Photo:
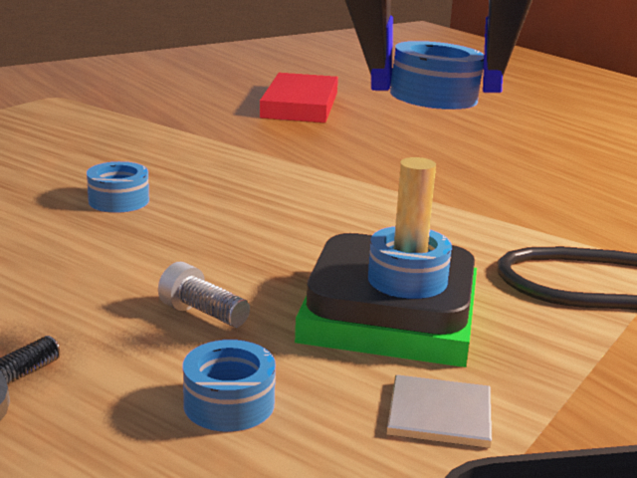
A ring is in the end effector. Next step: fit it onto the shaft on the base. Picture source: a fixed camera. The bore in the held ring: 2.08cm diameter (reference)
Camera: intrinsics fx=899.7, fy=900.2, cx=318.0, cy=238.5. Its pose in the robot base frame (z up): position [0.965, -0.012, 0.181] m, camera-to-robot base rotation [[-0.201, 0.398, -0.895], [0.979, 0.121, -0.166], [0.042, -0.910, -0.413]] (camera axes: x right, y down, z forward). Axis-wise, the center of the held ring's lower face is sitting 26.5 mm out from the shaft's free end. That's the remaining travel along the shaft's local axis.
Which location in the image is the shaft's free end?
(418, 163)
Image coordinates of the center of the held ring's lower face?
(433, 97)
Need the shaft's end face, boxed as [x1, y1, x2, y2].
[400, 157, 436, 169]
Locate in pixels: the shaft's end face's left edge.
(400, 161)
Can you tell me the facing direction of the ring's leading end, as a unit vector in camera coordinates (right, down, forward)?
[-0.09, 0.91, 0.40]
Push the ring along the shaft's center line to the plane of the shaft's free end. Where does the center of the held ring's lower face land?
(426, 168)
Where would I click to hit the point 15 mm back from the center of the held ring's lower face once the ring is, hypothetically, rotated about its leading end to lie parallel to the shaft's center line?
(437, 55)
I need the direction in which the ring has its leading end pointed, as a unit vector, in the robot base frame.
[0.02, -0.04, -1.00]
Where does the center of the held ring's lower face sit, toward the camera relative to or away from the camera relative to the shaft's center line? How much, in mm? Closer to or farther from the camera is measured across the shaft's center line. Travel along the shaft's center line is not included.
Toward, 4.5 mm
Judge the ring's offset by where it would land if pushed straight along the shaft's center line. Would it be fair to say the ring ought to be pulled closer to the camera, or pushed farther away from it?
pushed
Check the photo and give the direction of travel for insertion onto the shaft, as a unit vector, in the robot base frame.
[0.00, 0.00, -1.00]
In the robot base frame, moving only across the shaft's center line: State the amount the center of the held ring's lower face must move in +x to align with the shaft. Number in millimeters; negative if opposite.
-4.3
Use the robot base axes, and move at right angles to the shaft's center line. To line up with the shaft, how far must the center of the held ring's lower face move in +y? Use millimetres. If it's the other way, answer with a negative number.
-3.4
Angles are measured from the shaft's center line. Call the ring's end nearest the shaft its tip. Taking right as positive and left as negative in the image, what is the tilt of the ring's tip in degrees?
-3°
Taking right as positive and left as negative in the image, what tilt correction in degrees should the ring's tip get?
3°
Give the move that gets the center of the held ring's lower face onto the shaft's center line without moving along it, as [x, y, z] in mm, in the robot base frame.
[-4.3, -3.4, 0.0]
